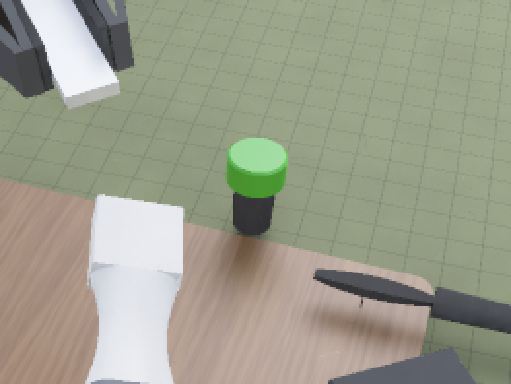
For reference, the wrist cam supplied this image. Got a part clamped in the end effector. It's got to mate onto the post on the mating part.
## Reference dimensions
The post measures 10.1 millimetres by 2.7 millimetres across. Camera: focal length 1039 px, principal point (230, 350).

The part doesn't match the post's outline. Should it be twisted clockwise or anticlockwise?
anticlockwise

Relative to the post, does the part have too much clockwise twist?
Yes.

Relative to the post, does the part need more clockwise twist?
No.

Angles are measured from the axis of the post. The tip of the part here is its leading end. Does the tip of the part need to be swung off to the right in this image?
No.

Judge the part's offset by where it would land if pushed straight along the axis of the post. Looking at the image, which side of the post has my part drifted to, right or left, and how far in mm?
Left, 2.8 mm

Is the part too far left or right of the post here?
left

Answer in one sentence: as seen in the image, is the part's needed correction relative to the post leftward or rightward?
Its needed correction is rightward.
